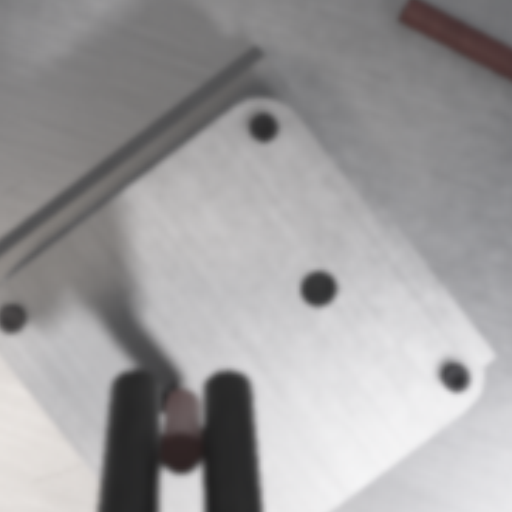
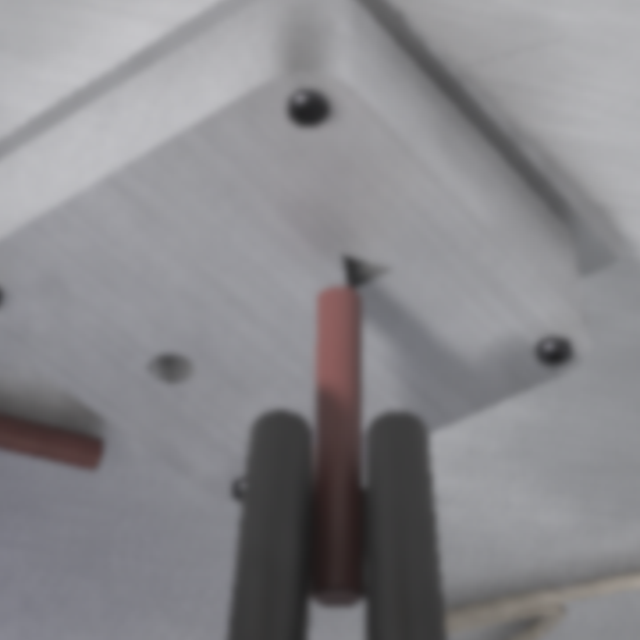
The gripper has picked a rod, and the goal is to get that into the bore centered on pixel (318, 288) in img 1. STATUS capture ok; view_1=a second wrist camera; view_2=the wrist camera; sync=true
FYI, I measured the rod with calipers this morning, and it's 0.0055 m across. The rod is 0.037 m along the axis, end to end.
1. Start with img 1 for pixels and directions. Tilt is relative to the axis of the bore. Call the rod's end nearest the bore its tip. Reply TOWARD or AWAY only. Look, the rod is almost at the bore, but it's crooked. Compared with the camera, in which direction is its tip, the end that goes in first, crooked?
AWAY
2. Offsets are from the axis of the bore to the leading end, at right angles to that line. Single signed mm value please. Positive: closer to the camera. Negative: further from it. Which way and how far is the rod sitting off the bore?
-13.4
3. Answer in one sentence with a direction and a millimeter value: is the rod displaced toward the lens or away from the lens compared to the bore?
It is displaced 13.4 mm away from the lens.
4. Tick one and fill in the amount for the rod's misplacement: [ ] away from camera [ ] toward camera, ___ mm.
Away from camera, 13.4 mm
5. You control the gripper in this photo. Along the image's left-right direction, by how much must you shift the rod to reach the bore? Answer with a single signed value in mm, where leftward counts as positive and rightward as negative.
-25.1 mm
